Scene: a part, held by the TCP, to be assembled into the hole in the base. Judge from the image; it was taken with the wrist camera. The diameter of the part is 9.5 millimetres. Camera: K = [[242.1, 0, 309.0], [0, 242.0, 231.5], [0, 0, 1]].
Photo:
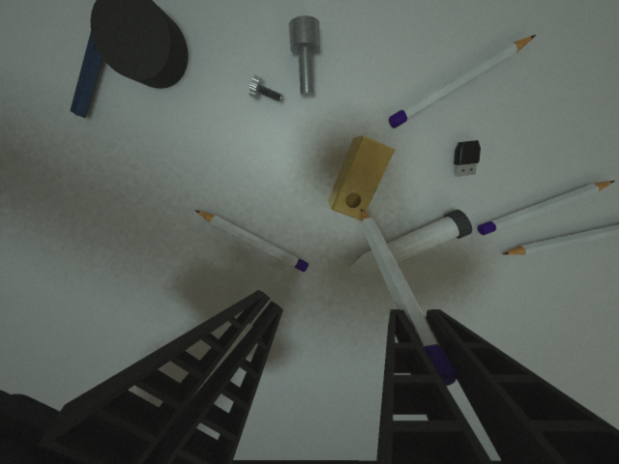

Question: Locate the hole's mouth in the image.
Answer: [353, 200]

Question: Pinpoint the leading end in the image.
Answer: [361, 209]

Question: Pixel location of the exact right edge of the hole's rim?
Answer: [361, 200]

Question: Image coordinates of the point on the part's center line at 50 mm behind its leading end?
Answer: [385, 260]

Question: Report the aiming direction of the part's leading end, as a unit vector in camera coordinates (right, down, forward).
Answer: [-0.09, -0.61, 0.79]

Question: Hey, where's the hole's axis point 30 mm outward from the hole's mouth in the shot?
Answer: [362, 210]

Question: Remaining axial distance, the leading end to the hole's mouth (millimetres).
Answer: Hard to tell from nearly end-on: probably 0 to 15 mm. A look from the side would settle it.

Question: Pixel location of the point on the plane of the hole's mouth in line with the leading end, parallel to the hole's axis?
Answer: [359, 207]

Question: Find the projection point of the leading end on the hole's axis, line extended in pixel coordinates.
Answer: [355, 202]

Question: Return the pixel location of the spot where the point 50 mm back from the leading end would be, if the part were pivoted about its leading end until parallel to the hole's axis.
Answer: [381, 232]

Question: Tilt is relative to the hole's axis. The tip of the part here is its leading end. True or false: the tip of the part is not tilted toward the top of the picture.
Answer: False

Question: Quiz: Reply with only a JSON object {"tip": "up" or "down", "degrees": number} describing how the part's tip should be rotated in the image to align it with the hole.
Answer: {"tip": "down", "degrees": 19}

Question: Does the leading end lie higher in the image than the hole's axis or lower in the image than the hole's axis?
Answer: Lower

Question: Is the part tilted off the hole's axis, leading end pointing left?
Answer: Yes

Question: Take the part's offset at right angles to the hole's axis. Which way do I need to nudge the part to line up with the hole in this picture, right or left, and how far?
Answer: Left, 4.3 mm
